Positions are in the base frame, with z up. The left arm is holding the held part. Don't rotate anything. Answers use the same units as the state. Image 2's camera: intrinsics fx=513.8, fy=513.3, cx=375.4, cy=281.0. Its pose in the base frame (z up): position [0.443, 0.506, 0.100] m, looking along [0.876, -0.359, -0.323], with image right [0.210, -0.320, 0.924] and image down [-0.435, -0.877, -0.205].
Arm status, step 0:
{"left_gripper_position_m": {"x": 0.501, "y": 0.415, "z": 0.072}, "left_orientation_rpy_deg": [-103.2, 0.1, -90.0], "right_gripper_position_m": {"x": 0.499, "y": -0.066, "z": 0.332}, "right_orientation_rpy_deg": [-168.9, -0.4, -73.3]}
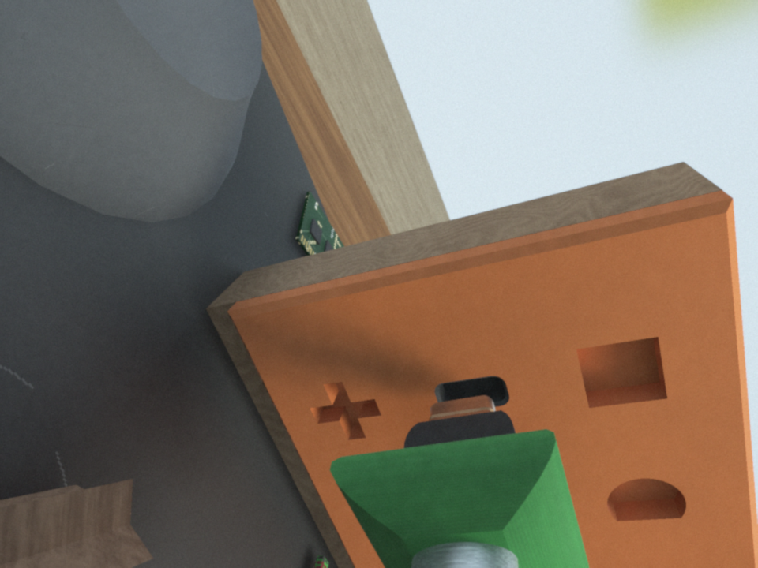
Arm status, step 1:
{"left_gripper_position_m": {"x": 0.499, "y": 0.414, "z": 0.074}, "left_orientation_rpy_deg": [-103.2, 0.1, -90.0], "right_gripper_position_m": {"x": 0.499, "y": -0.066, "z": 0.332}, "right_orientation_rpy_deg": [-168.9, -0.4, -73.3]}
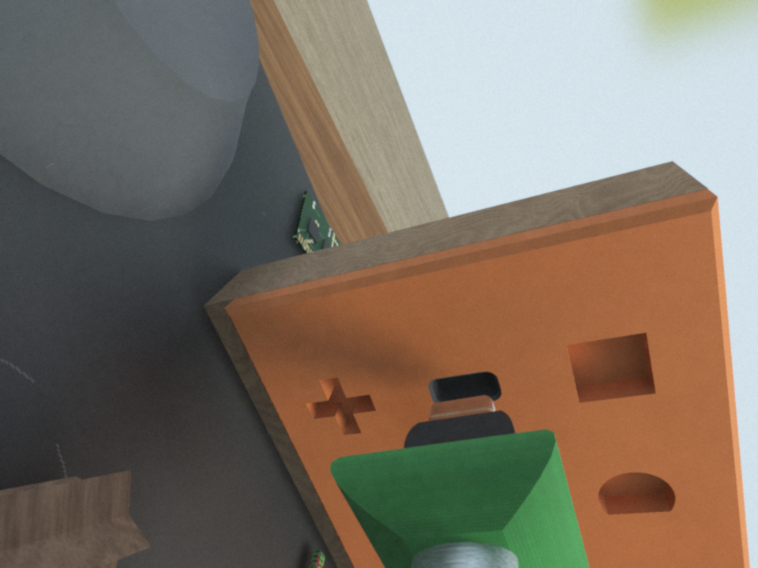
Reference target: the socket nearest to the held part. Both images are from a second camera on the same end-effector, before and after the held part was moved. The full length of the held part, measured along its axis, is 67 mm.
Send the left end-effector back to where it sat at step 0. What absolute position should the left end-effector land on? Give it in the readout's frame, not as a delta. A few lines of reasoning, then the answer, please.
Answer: Now at {"x": 0.499, "y": 0.414, "z": 0.074}
Move by {"x": 0.002, "y": 0.001, "z": -0.002}
x: 0.499 + 0.002 = 0.501
y: 0.414 + 0.001 = 0.415
z: 0.074 - 0.002 = 0.072
=> {"x": 0.501, "y": 0.415, "z": 0.072}

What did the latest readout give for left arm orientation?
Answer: [-103.2, 0.1, -90.0]
